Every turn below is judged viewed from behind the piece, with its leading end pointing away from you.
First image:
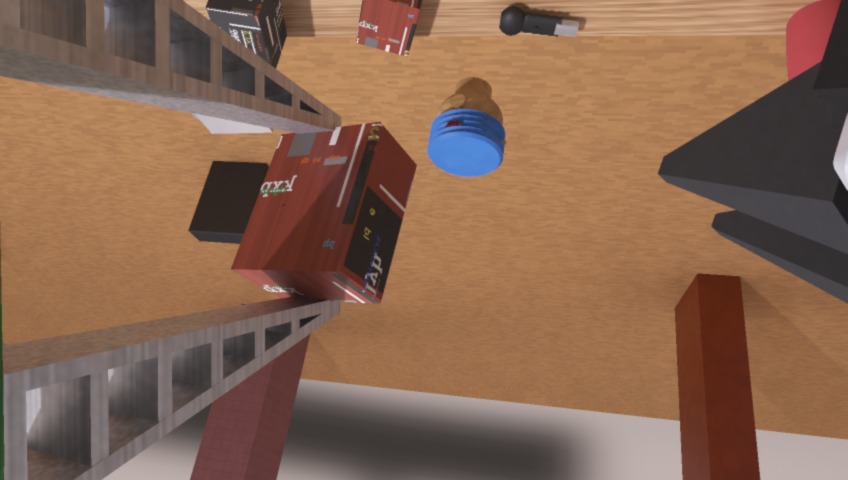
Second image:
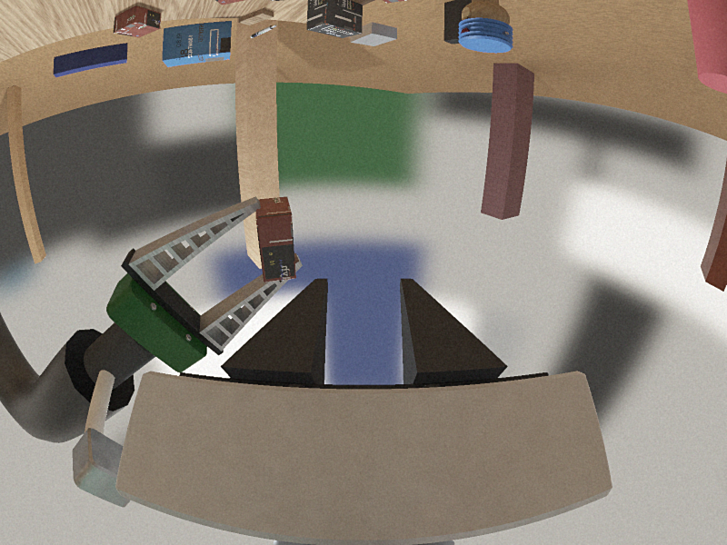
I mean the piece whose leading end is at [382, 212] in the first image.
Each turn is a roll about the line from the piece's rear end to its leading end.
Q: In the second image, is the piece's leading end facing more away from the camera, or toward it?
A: Toward
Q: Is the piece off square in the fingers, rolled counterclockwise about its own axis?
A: Yes
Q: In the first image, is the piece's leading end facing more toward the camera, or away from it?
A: Toward
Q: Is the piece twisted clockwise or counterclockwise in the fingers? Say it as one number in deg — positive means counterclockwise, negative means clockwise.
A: +28
